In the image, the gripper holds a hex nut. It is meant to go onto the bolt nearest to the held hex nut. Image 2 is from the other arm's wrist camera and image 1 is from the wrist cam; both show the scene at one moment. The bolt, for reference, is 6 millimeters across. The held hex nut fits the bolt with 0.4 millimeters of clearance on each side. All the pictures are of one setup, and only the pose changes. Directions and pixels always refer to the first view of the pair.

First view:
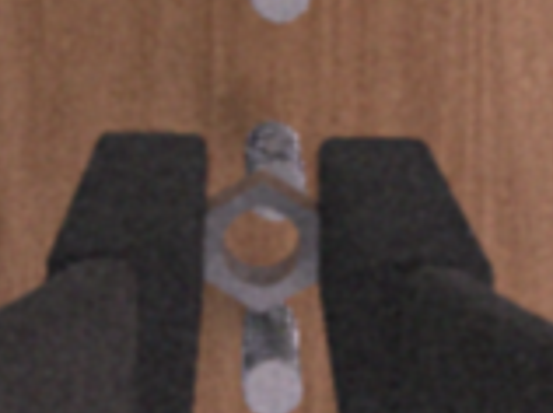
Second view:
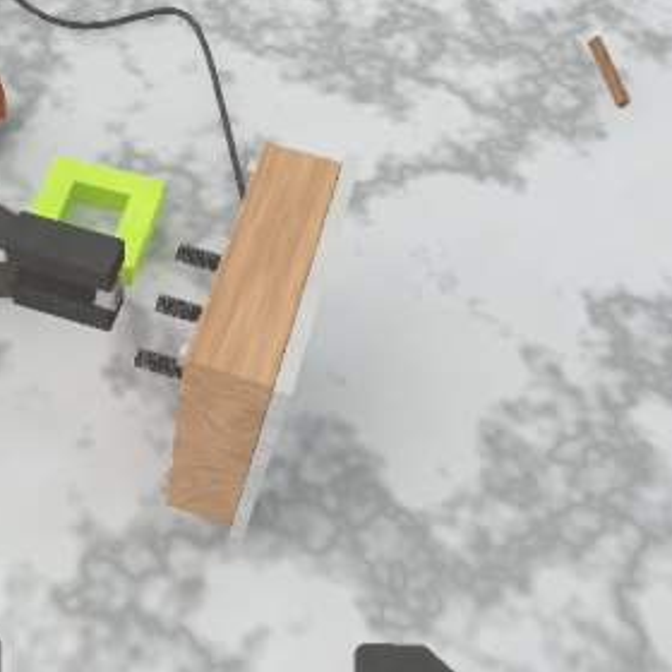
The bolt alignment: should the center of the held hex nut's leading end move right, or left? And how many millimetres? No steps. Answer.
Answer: right, 2 mm
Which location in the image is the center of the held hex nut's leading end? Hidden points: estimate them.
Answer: (260, 228)
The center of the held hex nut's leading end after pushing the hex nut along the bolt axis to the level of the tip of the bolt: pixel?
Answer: (259, 190)

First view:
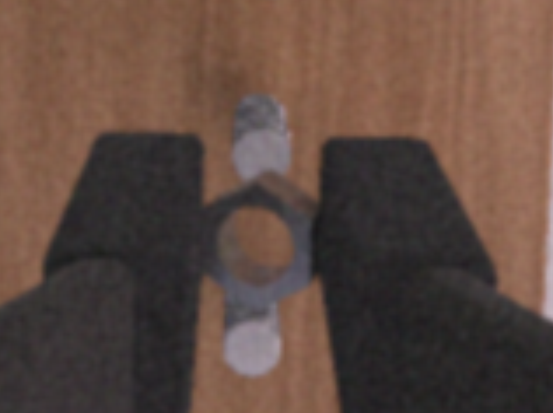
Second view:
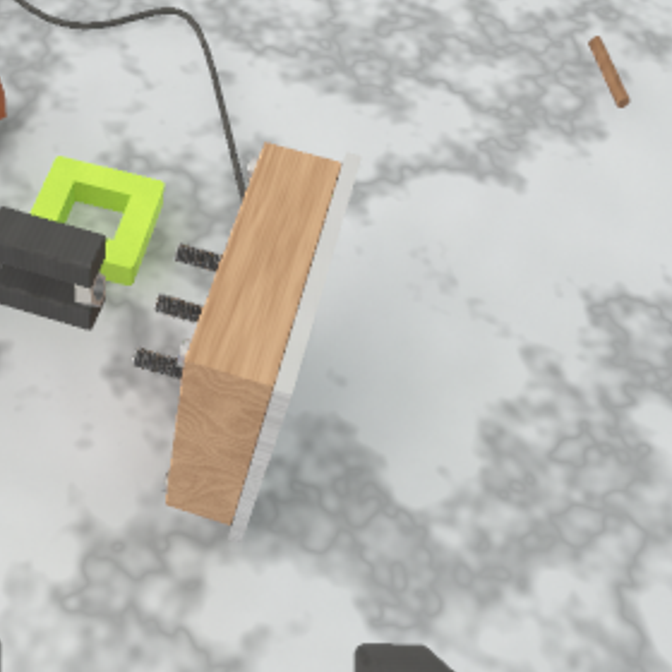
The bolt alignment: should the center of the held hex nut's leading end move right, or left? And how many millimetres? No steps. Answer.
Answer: 0 mm
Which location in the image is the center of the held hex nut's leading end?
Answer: (271, 229)
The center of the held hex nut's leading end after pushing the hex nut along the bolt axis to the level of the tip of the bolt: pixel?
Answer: (267, 176)

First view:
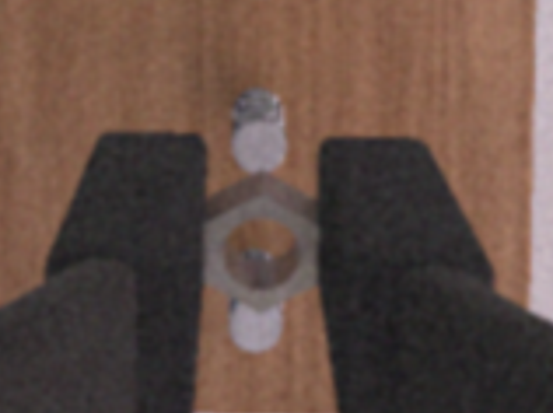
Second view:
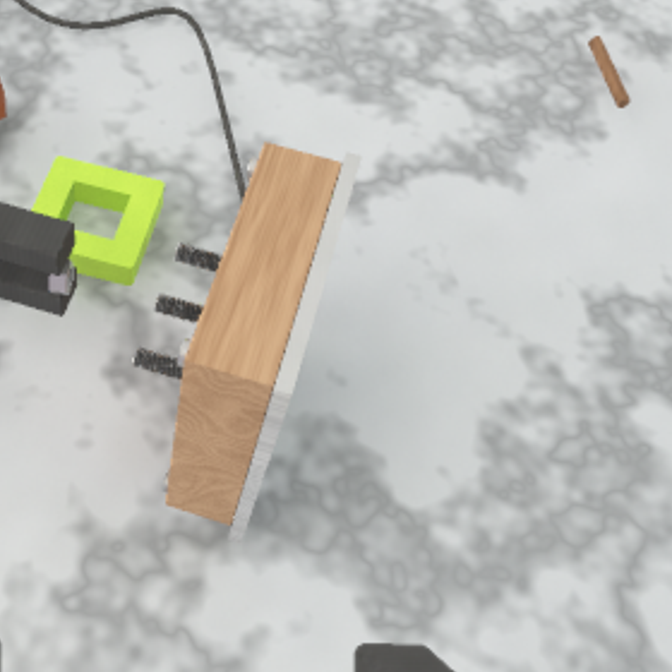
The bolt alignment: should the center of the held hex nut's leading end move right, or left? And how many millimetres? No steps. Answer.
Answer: 0 mm
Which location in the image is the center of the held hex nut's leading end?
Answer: (261, 225)
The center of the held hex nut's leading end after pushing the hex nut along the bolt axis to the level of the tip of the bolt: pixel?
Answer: (257, 149)

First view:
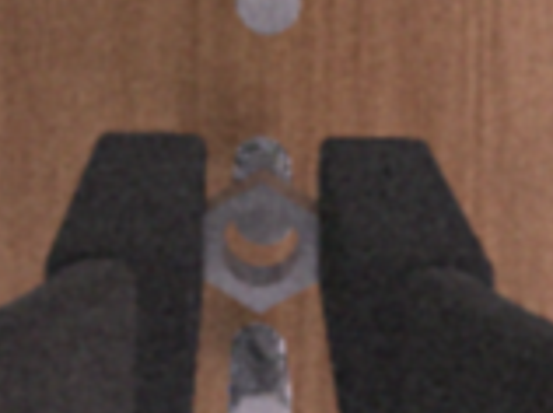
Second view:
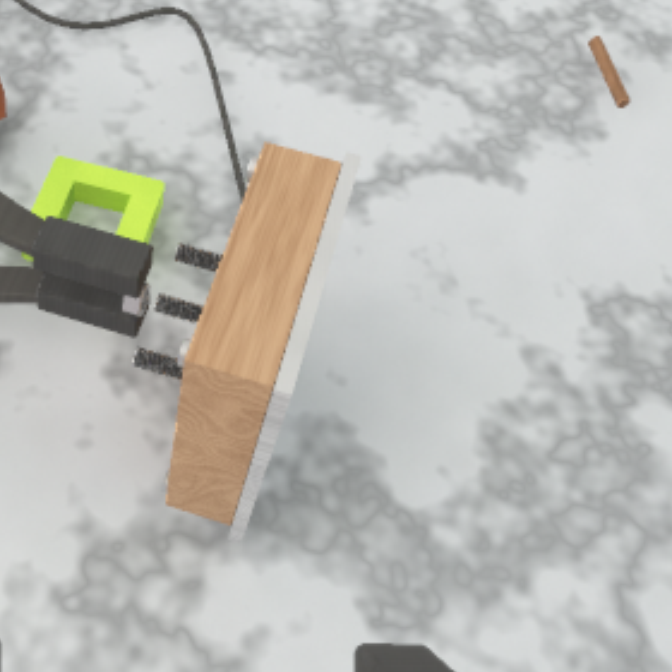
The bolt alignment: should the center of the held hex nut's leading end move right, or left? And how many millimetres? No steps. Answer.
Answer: 0 mm
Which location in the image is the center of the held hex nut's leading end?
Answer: (261, 228)
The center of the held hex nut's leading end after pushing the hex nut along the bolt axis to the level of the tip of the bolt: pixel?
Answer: (261, 216)
